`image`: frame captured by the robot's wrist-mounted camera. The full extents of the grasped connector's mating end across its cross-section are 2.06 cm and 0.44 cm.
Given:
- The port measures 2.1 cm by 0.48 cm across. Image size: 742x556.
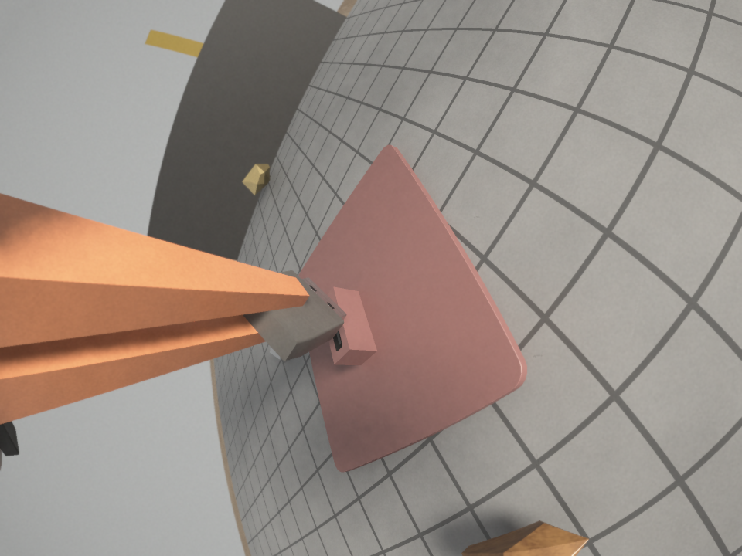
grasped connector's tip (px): x=324, y=299
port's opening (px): x=333, y=324
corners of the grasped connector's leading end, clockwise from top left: x=308, y=276, x=347, y=314, x=341, y=322, x=302, y=285
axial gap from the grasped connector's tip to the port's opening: 5.9 mm
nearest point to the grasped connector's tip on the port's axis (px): x=319, y=323
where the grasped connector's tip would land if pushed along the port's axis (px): x=338, y=301
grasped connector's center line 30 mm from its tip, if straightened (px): x=244, y=286

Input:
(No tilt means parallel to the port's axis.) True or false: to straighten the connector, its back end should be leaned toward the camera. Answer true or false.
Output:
false

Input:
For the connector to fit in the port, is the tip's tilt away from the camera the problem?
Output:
Yes

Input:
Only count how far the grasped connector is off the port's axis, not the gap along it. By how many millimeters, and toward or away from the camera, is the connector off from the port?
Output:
1.3 mm toward the camera.

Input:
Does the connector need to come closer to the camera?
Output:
No.

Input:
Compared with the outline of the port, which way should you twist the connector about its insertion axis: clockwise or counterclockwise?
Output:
Twist it clockwise.

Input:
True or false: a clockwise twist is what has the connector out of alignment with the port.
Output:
False

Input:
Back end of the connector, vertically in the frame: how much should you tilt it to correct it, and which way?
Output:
16.7°, up

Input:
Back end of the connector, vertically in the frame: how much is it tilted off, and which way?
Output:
16.7°, down

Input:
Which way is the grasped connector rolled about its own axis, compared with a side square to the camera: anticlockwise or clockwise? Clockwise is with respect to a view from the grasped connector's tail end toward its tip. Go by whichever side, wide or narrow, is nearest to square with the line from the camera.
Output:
anticlockwise
